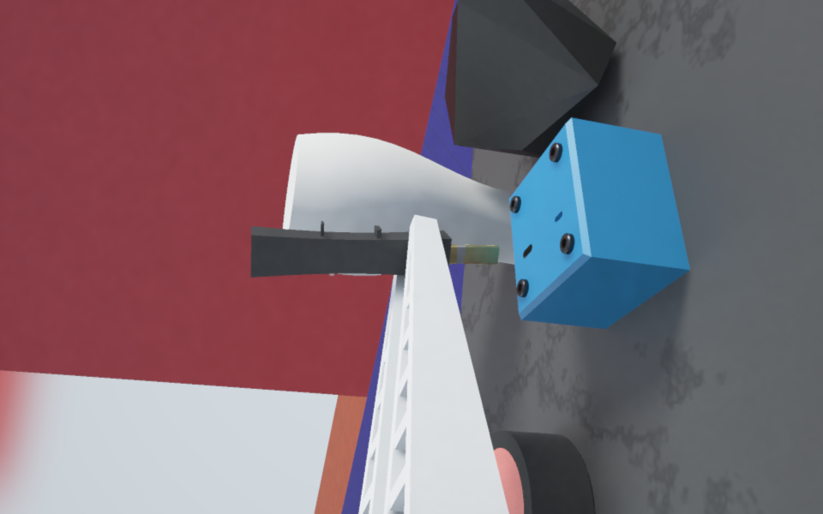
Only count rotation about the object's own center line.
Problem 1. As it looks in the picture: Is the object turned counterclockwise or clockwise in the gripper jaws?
Counterclockwise

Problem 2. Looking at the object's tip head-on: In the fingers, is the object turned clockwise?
Yes
